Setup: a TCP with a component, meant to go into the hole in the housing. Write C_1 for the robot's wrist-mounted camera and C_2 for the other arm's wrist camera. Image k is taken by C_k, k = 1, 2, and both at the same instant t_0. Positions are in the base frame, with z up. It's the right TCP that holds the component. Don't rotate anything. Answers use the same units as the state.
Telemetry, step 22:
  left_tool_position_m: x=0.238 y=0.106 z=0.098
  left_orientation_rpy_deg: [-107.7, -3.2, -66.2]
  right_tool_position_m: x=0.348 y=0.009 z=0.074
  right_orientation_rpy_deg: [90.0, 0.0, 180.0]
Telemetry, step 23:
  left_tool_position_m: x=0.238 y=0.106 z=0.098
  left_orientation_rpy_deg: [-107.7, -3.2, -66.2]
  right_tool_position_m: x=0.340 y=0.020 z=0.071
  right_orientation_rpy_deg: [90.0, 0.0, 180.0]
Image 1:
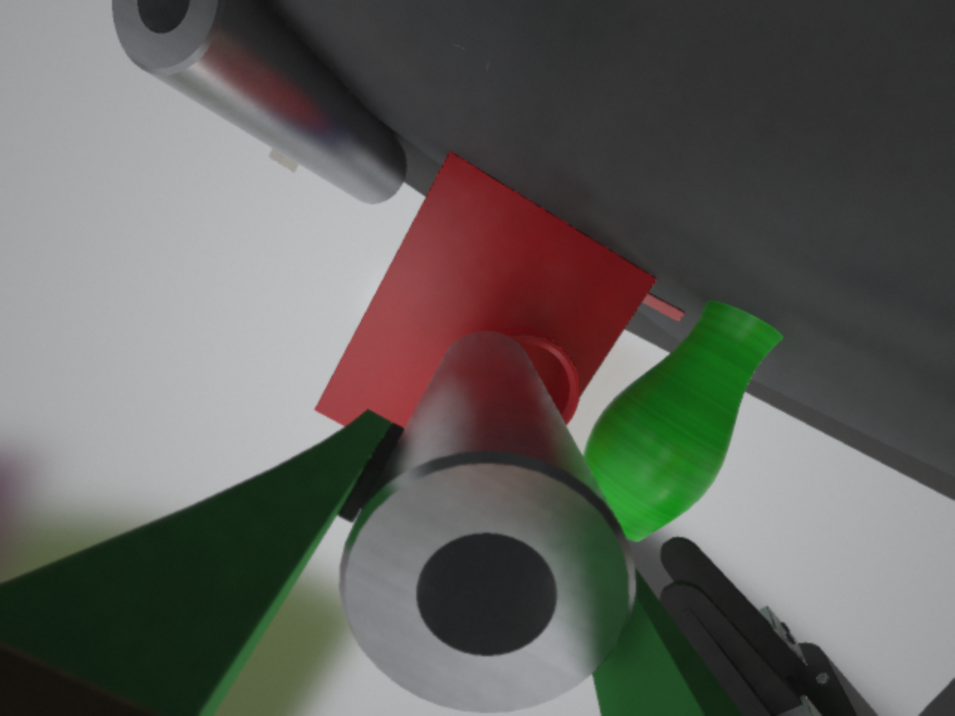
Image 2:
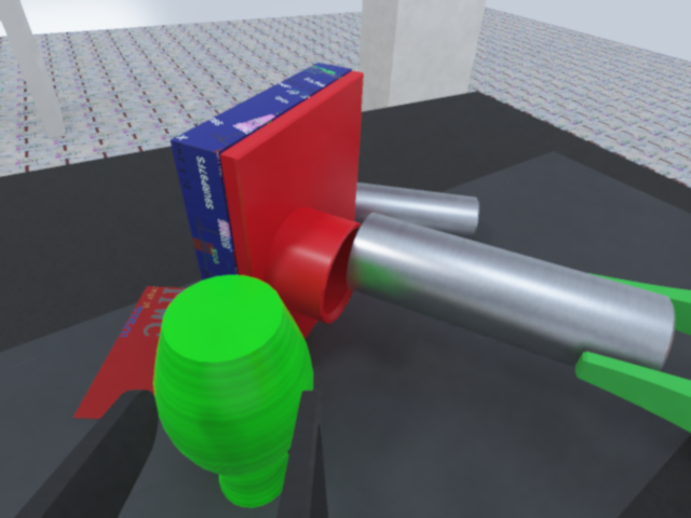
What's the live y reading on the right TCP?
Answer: 0.020 m
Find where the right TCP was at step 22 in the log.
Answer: x=0.348 y=0.009 z=0.074
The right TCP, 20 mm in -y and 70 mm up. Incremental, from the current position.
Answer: x=0.000 y=-0.020 z=0.070
